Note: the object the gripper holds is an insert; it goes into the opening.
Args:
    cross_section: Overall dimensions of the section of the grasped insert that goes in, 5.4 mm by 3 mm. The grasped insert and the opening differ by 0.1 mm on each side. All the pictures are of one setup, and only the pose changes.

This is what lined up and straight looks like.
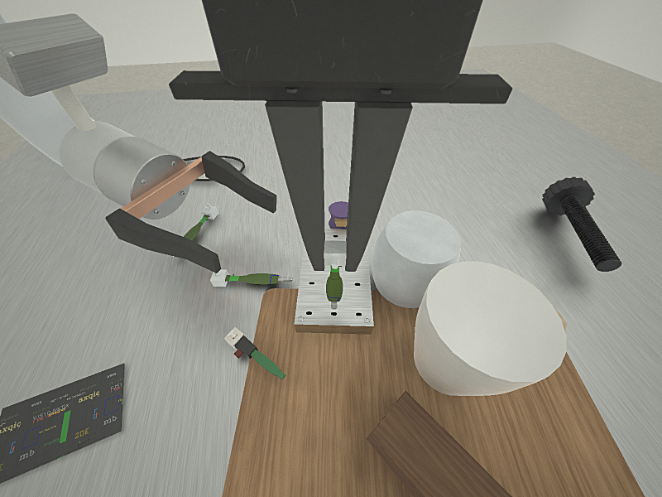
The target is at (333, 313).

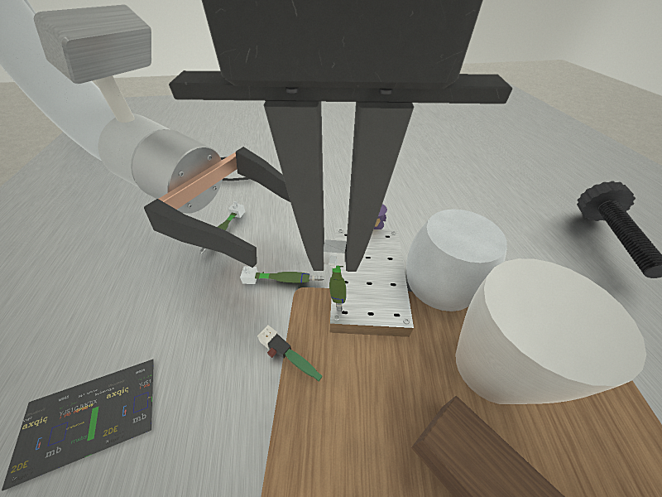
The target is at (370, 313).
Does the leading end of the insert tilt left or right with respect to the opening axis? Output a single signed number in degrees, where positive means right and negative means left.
4

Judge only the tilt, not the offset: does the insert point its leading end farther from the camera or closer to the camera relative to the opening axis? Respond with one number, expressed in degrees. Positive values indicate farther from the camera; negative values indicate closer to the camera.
1

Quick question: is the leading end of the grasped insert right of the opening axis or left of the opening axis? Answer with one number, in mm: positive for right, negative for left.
-27.4

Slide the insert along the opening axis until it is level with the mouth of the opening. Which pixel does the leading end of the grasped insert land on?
(339, 310)

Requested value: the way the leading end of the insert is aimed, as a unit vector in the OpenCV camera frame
[0.06, 0.67, 0.74]

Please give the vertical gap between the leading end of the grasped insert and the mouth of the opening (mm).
0.3 mm

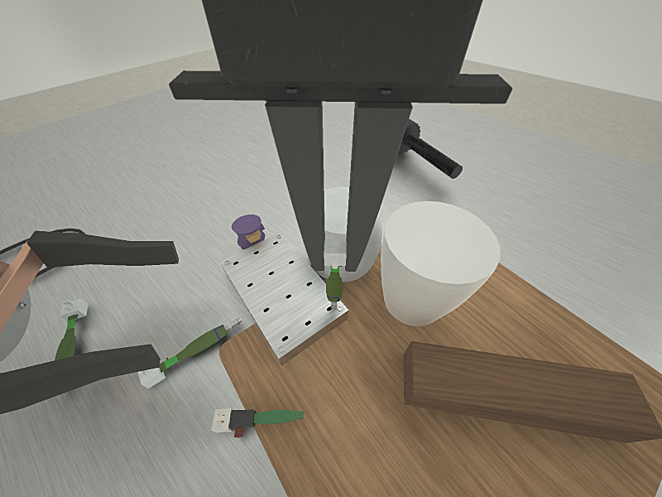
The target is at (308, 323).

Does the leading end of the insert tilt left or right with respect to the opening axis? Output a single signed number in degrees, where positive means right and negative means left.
0

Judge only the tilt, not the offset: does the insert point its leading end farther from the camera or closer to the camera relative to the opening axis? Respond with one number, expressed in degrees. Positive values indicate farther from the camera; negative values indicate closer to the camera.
0

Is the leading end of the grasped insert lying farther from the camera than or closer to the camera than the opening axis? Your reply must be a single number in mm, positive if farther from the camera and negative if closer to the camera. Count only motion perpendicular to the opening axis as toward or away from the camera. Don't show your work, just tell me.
12.0

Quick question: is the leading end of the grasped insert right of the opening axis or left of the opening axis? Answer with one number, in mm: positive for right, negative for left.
23.2

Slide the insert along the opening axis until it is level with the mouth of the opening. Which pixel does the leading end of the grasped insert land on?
(334, 308)

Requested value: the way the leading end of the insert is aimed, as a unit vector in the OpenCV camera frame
[0.00, 0.65, 0.76]

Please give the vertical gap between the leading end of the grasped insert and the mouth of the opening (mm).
0.1 mm

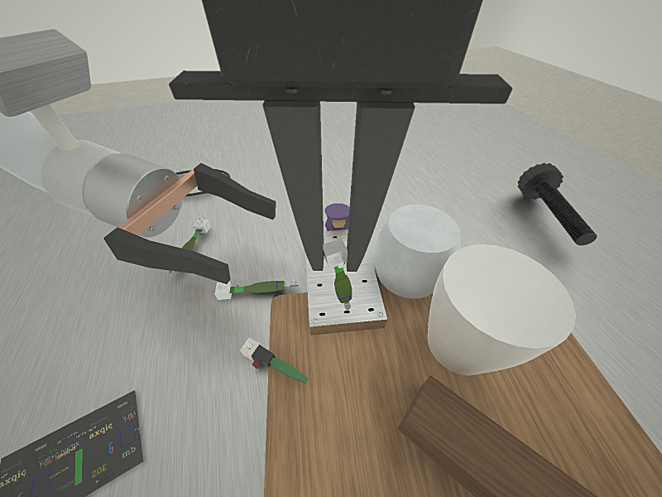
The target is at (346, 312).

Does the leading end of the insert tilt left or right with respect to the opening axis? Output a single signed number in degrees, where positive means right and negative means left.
9

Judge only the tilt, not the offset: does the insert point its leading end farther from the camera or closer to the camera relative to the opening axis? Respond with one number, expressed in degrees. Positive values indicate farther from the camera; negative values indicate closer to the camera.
2

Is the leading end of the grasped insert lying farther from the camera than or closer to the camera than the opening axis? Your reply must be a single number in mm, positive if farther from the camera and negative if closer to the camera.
-3.6

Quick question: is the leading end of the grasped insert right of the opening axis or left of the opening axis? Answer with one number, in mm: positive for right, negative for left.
0.8

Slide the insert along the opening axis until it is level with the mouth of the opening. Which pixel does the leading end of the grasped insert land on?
(347, 315)

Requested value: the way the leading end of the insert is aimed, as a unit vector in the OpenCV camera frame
[0.16, 0.65, 0.75]

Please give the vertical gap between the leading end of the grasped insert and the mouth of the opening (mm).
12.2 mm

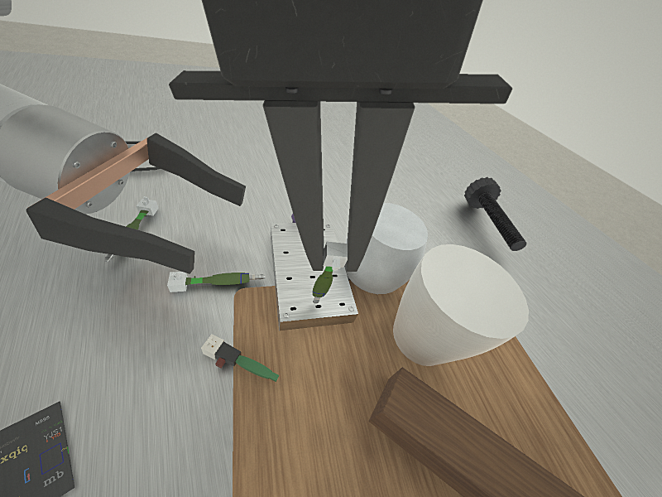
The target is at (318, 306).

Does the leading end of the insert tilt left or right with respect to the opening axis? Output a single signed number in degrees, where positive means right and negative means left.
-3

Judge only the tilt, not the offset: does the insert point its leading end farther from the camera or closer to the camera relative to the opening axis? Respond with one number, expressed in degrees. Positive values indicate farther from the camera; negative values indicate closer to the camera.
5

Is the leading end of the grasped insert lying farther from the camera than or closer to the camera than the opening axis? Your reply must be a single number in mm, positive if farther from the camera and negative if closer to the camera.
0.4

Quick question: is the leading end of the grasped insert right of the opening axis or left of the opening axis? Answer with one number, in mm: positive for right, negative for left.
-3.7

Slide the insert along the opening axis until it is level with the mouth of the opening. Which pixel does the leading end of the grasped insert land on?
(314, 304)

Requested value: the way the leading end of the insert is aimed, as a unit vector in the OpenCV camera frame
[-0.22, 0.57, 0.79]

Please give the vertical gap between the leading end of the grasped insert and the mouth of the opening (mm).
4.0 mm

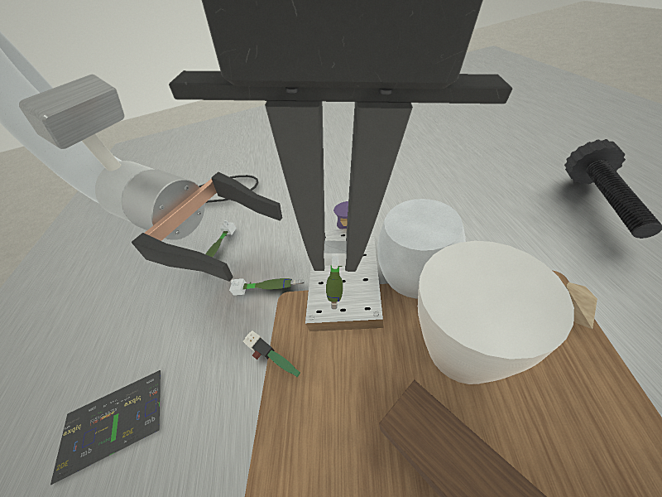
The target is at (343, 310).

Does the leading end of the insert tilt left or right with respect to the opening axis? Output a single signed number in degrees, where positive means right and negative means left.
-9

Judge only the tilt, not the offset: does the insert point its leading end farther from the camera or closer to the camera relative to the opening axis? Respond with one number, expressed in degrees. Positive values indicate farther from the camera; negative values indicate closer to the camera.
4

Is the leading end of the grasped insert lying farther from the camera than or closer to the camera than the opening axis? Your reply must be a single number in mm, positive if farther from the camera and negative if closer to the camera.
-3.3

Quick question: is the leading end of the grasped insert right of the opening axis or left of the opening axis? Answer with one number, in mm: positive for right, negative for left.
-7.4

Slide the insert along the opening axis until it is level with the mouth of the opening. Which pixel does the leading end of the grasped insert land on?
(336, 315)

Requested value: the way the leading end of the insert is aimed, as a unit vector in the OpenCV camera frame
[0.00, 0.65, 0.76]

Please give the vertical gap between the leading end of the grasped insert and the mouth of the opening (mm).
13.0 mm

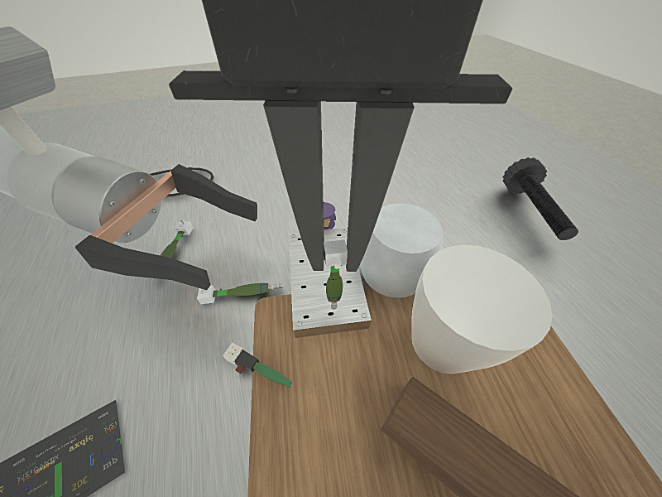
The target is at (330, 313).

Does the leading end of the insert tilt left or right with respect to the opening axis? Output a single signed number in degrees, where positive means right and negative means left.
0

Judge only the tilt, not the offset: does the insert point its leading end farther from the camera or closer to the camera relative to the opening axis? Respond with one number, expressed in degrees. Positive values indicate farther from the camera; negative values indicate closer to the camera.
0

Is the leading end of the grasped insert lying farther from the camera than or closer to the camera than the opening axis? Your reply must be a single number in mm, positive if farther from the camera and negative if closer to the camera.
-0.8

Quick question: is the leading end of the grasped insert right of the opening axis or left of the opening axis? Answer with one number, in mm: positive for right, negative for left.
2.8

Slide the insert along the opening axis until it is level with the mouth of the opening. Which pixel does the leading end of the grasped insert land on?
(333, 314)

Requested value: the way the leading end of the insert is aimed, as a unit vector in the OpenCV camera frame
[0.00, 0.65, 0.76]

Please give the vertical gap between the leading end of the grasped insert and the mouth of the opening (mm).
11.6 mm
